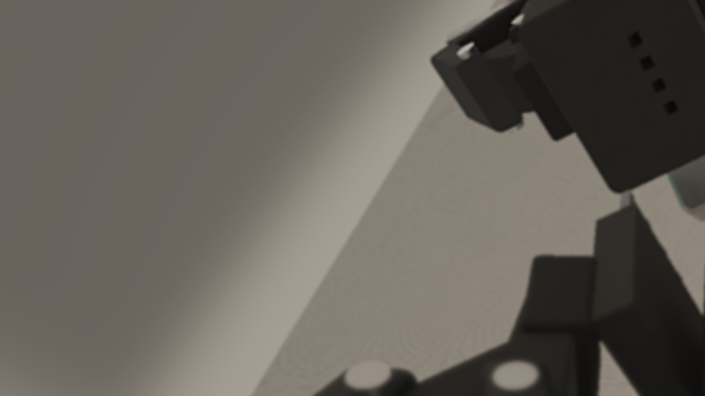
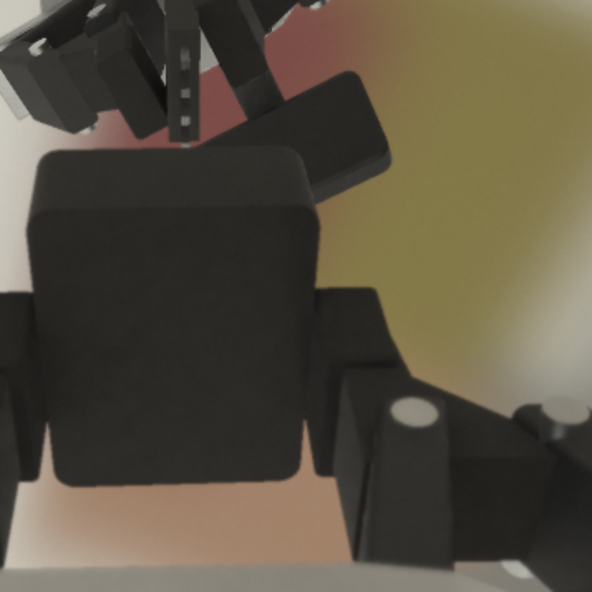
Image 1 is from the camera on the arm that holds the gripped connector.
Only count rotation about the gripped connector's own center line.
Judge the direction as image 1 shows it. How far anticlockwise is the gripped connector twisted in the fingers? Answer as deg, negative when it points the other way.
+28
